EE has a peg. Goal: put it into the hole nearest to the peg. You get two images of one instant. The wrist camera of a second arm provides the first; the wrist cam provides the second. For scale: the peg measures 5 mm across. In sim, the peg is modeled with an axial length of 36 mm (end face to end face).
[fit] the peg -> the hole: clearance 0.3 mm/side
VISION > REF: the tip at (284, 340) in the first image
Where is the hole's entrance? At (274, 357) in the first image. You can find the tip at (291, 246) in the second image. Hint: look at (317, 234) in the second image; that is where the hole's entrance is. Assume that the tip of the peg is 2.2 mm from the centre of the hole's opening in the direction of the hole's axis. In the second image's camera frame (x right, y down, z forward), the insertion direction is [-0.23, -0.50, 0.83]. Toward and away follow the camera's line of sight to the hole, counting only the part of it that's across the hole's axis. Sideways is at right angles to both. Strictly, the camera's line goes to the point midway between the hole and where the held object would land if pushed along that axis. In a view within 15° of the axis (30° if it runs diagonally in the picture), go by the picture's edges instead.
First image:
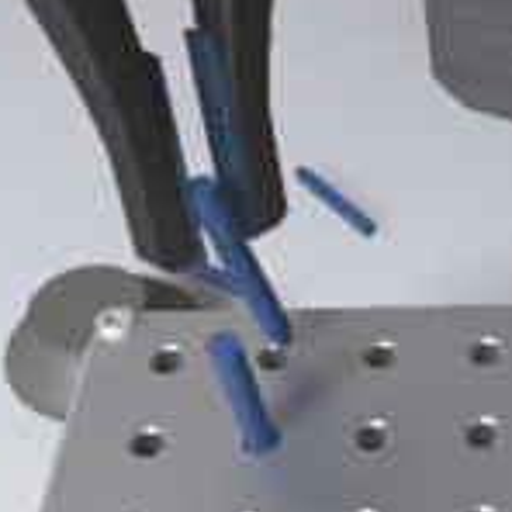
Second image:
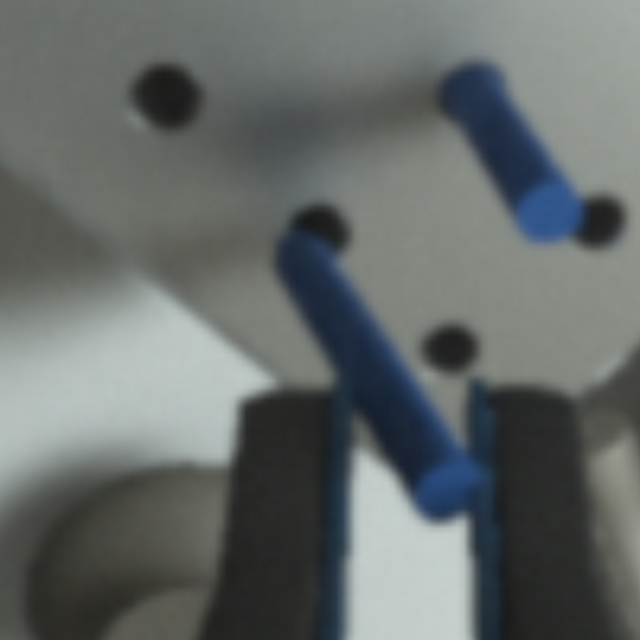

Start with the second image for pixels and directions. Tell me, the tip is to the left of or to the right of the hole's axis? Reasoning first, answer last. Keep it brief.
Tip at (291, 246), hole at (317, 234)
Gap along the axis ≈ 2.2 mm
Pushed straight in, it lands at (288, 234)
Its miss has a component of 27.7 px left
Scale that way ≈ 11.64 px/mm
Offset = 27.7 / 11.64 = 2.4 mm
=> left
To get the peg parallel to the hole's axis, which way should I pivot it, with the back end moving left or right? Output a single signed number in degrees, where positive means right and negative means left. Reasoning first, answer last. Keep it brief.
Tip at (291, 246)
30 mm back along its center line: (415, 442)
If it were straight, that would be at (356, 450)
The difference has a component of 59.3 px right
At about 14.62 px/mm, that's 59.3 / 14.62 = 4.1 mm
Its back end leans asin(4.1 / 30) = 8° that way, so its tip points left
=> -8
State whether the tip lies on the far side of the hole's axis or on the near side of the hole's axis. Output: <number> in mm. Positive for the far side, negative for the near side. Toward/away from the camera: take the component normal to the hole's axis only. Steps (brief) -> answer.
The second image: tip at (291, 246), hole at (317, 234)
The first image: tip at (284, 340), hole at (274, 357)
Let g be the gap along the axis, d the offset away from the second image's camera, and s the offset to the right in the second image
s ≈ -2.4 mm
In the second image it looks 0.2 mm out along the axis: 0.48 g + 0.88 d + 0.02 s = 0.2
In the first image it looks 2.2 mm out along the axis: 0.71 g + 0.52 d - 0.48 s = 2.2
Solving: g = 2.1 mm, d = -0.9 mm
=> -0.9
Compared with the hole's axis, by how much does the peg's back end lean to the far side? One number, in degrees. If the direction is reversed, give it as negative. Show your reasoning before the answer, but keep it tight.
If it were straight, the peg would be seen about 29° from end-on
It's seen about 32° from end-on
Its back end leans 32 - 29 = 3° to the far side, so its tip points to the near side
=> 3
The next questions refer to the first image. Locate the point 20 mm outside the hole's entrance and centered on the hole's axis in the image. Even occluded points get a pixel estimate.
(244, 270)
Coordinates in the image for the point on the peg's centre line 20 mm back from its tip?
(240, 262)
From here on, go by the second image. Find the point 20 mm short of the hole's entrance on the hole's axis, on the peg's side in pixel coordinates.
(359, 356)
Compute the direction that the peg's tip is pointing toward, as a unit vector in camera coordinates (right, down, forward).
[-0.37, -0.49, 0.79]
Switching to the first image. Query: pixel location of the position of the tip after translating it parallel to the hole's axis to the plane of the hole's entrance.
(286, 350)
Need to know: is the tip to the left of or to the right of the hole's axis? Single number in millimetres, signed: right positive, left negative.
2.4
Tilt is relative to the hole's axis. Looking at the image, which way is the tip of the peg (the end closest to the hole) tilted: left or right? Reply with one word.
right
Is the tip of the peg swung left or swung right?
It's swung right.
